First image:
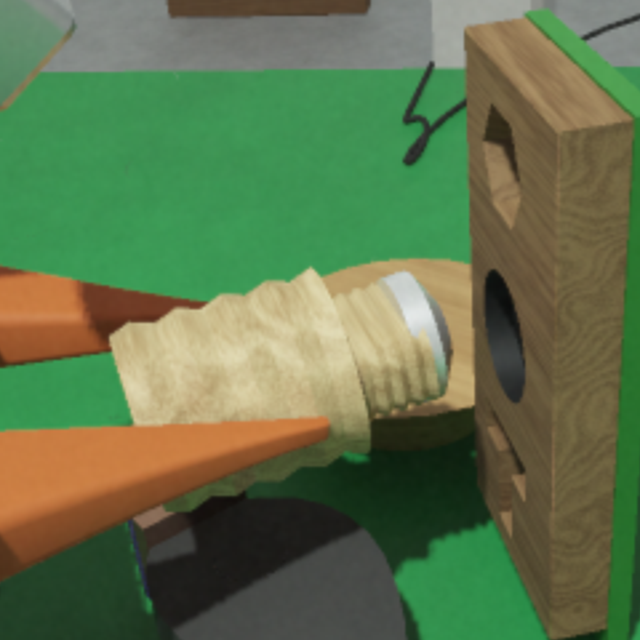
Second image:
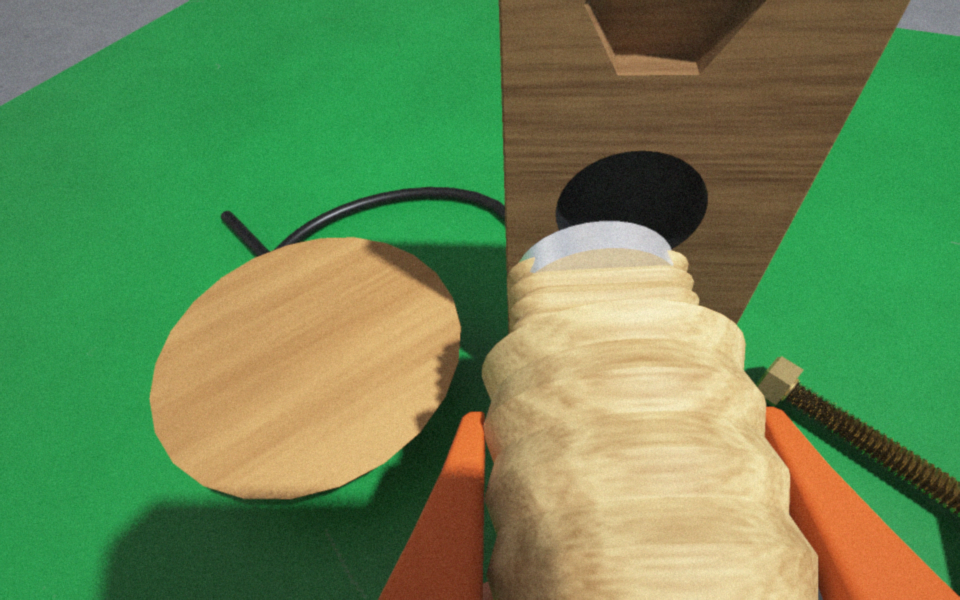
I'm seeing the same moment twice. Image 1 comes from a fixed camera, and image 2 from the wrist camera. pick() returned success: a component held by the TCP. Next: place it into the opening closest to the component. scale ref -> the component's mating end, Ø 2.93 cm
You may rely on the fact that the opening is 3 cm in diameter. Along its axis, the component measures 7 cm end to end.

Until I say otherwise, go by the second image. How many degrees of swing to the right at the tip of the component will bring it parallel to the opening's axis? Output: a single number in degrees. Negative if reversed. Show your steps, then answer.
Tip at [589, 257]
50 mm back along its center line: [636, 535]
If it were straight, that would be at [604, 527]
The difference has a component of 30.6 px to the right
At about 7.48 px/mm, that's 30.6 / 7.48 = 4.1 mm
Its rear end leans asin(4.1 / 50) = 5° that way, so its tip points to the left
=> 5
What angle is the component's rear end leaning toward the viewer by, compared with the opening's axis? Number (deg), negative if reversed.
-6
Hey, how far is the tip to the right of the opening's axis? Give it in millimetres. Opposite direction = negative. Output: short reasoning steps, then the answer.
Tip at [589, 257], opening at [629, 212]
Gap along the axis ≈ 12.2 mm
Pushed straight in, it lands at [587, 213]
Its miss has a component of 42.2 px to the left
Scale that way ≈ 5.02 px/mm
Offset = 42.2 / 5.02 = 8.4 mm
=> -8.4
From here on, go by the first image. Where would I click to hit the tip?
[439, 328]
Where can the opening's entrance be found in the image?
[503, 336]
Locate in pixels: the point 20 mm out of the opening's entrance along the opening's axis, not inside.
[415, 352]
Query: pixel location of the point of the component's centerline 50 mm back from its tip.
[225, 396]
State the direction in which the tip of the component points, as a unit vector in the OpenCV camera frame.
[0.94, -0.30, 0.17]
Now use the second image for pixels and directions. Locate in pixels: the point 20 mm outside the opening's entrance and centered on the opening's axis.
[638, 287]
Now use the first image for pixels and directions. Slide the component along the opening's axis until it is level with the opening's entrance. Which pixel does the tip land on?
[492, 319]
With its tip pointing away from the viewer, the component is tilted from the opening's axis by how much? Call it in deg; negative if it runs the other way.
2
